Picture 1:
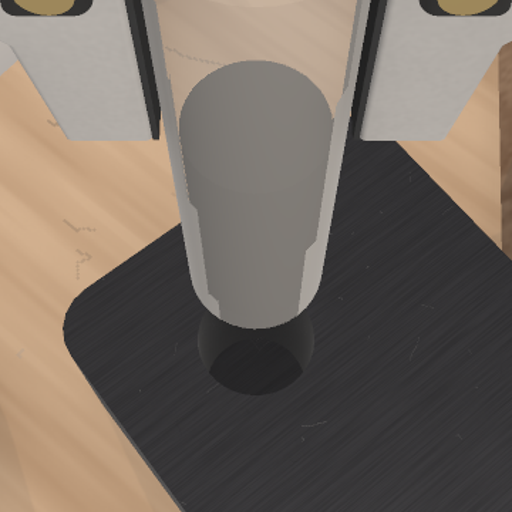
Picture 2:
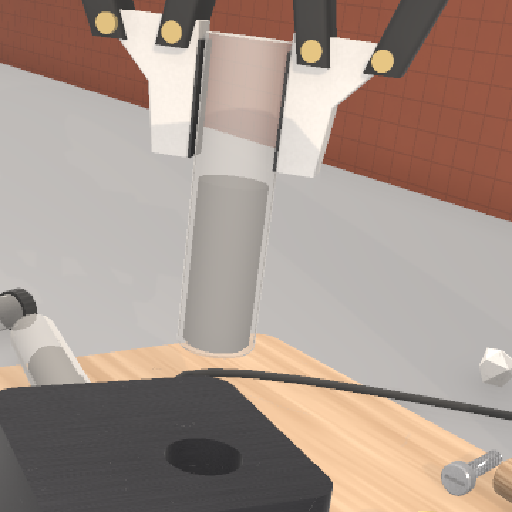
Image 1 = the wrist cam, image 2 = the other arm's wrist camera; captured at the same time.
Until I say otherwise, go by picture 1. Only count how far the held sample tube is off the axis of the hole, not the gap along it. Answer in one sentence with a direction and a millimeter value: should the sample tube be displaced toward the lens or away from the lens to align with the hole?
It should be displaced 0.7 mm toward the lens.
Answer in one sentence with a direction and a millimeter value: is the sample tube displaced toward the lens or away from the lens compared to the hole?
It is displaced 0.7 mm away from the lens.
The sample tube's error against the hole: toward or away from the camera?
Away
